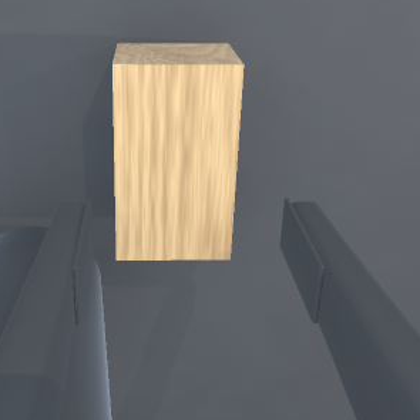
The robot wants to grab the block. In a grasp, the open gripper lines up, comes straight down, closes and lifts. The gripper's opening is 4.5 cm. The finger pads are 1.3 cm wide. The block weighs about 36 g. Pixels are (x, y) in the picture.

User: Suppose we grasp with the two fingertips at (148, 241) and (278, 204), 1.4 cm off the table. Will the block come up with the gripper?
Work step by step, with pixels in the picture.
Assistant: Way in: a finger hits the block at (141, 248).
Answer: No.
